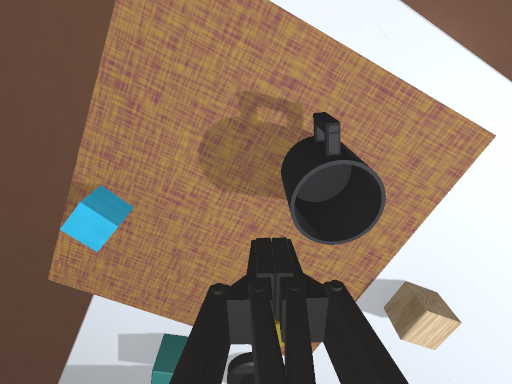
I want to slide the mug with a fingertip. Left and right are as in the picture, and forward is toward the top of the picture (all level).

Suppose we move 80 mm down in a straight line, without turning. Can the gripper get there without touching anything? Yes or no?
Yes
